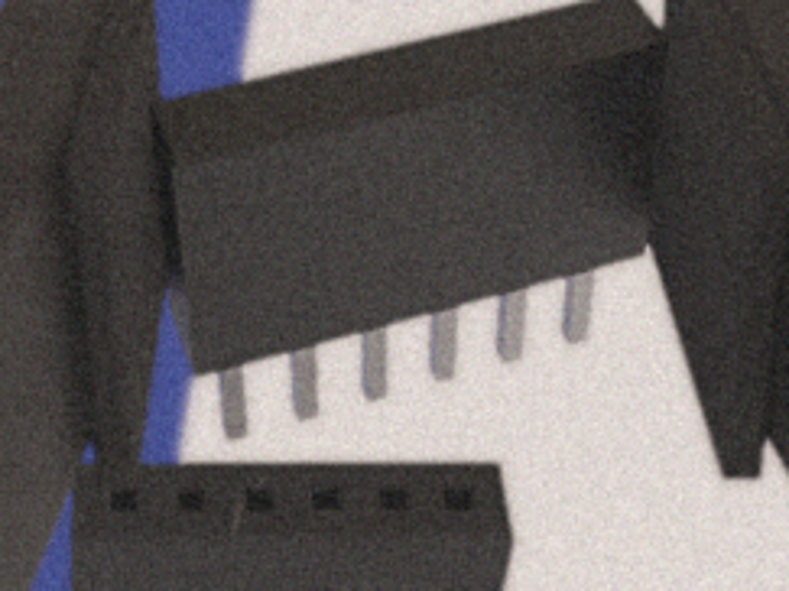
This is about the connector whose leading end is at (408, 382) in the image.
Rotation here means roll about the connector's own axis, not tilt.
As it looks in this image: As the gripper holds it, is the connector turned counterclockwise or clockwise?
Counterclockwise
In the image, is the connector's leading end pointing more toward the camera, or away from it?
Away
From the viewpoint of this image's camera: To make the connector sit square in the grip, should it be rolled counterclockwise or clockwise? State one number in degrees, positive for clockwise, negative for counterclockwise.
19
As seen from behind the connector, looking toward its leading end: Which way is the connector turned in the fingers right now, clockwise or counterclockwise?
Counterclockwise
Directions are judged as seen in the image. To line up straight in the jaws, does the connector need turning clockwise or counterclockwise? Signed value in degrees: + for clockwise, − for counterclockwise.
19
